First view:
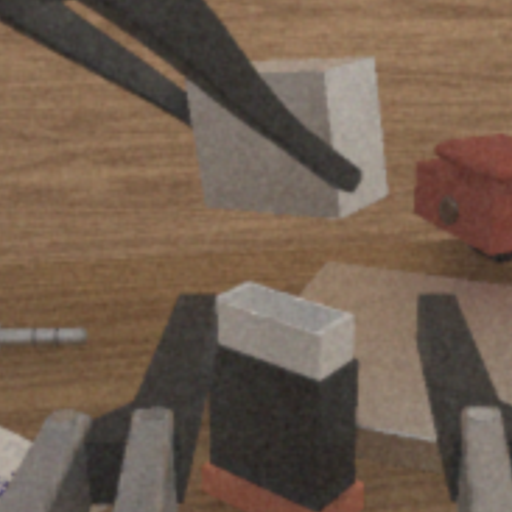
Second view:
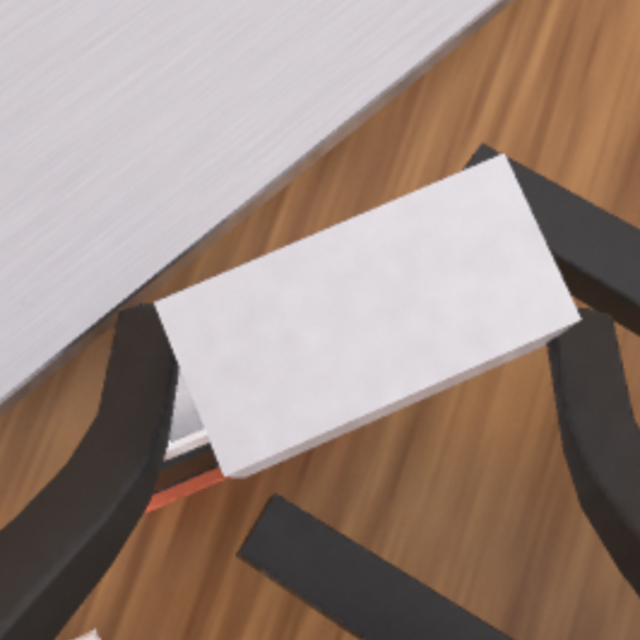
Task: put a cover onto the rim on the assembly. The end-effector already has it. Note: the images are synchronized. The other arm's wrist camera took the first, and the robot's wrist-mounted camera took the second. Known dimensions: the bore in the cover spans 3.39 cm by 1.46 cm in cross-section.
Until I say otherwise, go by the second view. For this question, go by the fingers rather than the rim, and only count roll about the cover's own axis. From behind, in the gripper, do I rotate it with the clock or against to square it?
with

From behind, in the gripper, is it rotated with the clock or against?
against

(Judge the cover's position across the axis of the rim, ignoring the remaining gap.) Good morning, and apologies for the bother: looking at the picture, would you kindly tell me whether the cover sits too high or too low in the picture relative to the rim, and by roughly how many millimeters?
Too low, by 2.5 mm

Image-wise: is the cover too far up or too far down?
Too far down

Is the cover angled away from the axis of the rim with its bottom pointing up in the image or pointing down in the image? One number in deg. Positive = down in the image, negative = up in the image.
-5

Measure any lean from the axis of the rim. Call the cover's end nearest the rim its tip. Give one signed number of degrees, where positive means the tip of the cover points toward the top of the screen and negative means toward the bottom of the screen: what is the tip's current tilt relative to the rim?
5

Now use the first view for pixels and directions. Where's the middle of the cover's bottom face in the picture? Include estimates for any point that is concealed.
x=295, y=202

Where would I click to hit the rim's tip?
x=282, y=307

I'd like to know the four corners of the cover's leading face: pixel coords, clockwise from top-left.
x=205, y=208, x=256, y=187, x=387, y=196, x=340, y=219

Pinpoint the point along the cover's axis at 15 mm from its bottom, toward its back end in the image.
x=286, y=135

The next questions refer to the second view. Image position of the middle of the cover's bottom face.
x=364, y=339

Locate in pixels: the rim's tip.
x=255, y=358

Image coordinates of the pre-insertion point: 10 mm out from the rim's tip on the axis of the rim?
x=261, y=345

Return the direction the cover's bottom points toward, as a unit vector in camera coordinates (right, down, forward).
[-0.01, 0.22, 0.98]

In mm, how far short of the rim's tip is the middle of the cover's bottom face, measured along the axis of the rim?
30.3 mm

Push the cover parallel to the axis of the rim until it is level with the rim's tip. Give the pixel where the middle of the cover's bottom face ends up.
x=333, y=378

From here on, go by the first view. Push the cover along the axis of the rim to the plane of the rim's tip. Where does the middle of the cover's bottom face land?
x=294, y=325

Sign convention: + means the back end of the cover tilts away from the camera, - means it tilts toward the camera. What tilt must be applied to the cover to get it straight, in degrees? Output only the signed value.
-4

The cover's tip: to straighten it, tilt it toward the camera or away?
Away, by 4°.
